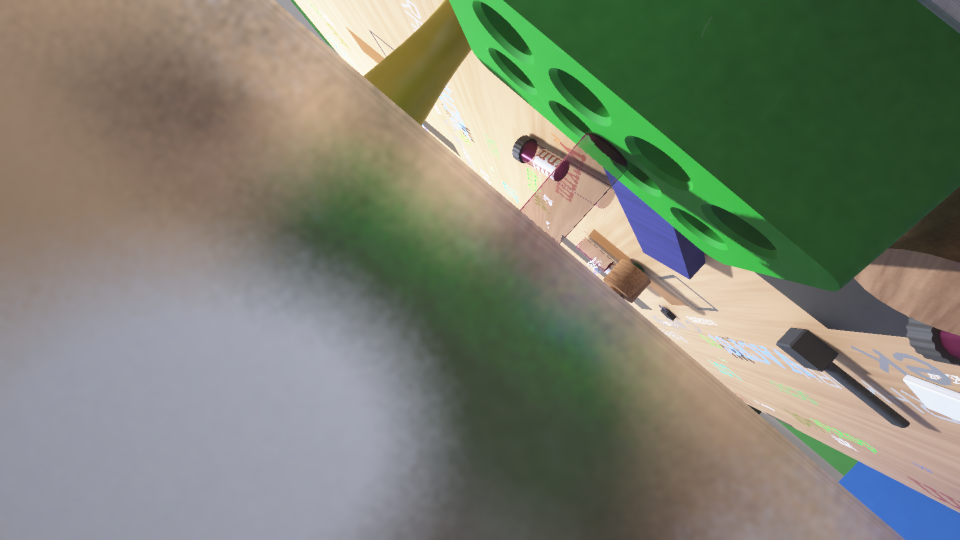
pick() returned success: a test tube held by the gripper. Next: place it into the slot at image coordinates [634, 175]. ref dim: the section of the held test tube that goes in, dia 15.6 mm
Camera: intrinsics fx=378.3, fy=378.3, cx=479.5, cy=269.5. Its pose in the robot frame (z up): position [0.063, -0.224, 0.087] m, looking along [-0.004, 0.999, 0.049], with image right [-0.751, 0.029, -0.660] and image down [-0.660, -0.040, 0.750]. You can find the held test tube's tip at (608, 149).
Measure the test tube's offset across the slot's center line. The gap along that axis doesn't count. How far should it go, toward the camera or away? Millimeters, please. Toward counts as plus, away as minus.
-4.2 mm
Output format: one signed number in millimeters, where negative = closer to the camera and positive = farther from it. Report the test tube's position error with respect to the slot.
-4.2
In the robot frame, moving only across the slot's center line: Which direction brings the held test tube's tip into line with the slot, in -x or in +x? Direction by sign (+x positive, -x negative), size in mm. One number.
-11.0
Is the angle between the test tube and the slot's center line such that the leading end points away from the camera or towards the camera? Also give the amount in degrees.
0°
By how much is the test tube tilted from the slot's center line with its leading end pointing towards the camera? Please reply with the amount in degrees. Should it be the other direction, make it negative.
0
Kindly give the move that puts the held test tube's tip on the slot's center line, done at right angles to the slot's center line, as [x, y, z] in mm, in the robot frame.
[-11.0, 3.2, -0.6]
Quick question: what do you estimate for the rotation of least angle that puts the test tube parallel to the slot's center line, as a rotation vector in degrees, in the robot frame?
[0, 0, 0]
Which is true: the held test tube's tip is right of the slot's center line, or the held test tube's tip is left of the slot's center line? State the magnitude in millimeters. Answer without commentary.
left, 10.6 mm
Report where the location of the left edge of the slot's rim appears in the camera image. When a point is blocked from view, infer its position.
(613, 157)
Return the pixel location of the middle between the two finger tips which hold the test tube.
(485, 280)
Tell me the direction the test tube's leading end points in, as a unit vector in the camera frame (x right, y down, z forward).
[0.64, -0.74, -0.21]
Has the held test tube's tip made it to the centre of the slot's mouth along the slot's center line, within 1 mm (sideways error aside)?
yes
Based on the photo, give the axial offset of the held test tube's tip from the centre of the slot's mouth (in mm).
0.2 mm
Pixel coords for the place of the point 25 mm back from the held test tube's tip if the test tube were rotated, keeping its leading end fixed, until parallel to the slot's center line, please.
(547, 217)
